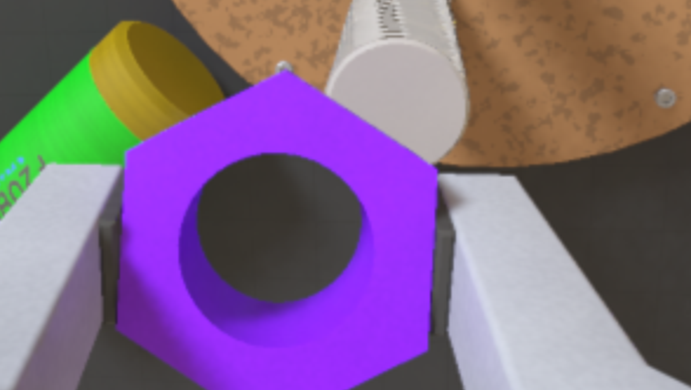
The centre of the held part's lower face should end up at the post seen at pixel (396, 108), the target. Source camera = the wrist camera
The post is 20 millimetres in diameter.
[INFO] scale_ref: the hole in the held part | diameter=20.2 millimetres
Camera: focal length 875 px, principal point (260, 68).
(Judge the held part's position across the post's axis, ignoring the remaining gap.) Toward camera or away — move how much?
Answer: 11.7 mm toward the camera.
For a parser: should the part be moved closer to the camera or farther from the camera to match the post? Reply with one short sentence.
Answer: It should be moved closer to the camera.
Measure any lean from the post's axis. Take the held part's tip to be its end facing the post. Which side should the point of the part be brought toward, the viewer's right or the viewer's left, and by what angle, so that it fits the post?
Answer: The viewer's right, 4°
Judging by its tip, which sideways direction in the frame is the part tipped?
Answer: Left
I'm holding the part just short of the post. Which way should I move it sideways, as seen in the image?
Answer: Right.
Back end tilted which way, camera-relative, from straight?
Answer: Toward the camera.
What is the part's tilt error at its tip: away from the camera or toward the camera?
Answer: The tip is off by 17° away from the camera.
